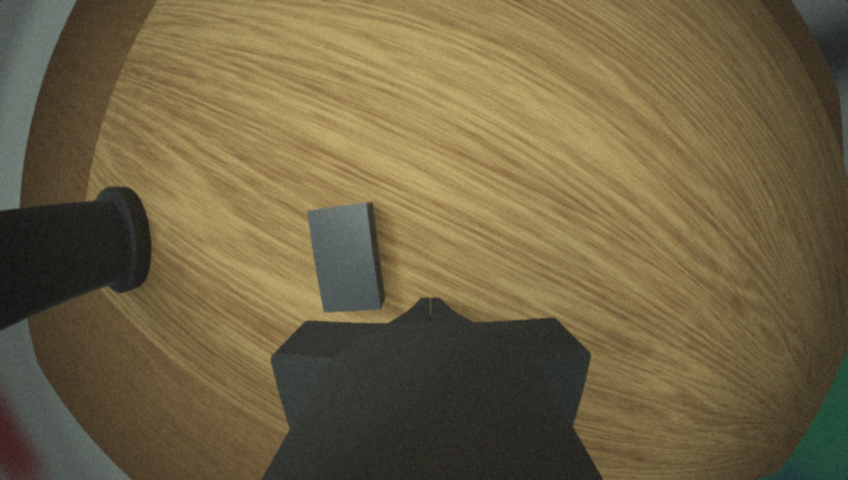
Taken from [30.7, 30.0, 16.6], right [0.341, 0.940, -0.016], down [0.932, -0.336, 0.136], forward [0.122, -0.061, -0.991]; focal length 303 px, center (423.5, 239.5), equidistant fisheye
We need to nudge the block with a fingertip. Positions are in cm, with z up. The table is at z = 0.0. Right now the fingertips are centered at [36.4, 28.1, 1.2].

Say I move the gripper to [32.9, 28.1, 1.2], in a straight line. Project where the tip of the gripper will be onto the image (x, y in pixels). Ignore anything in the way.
[408, 252]

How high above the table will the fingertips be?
1.2 cm

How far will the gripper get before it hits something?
All the way

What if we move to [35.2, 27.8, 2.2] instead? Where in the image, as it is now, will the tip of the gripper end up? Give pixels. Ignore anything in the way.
[418, 300]
